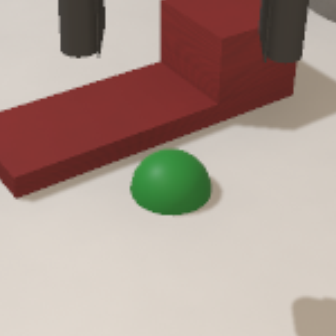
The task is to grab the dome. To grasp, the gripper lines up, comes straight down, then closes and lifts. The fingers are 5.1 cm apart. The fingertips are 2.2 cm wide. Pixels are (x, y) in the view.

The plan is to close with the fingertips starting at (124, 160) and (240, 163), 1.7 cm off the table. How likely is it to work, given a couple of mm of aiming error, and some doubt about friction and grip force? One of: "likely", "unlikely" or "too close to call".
unlikely
